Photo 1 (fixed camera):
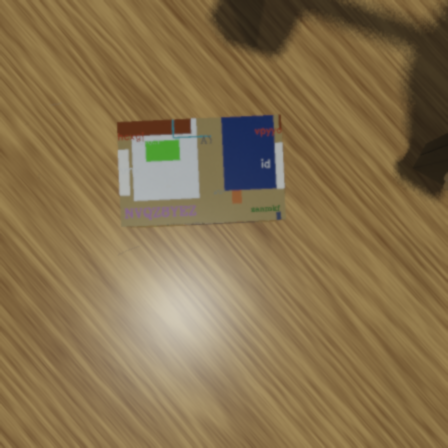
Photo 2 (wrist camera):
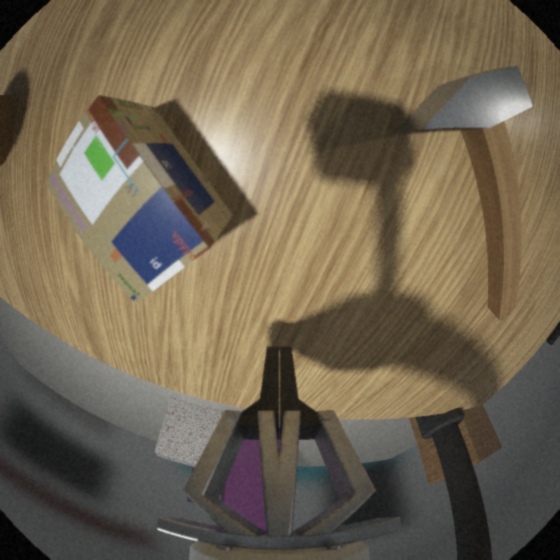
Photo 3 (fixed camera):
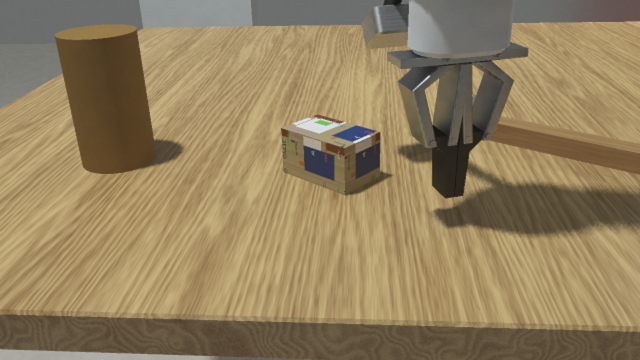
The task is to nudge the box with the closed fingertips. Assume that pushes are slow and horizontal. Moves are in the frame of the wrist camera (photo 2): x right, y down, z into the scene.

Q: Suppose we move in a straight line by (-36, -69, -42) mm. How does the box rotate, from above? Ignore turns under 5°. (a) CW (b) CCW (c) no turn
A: b

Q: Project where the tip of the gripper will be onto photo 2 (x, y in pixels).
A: (189, 222)

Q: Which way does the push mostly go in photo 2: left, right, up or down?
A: up

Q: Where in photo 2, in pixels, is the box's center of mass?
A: (137, 195)
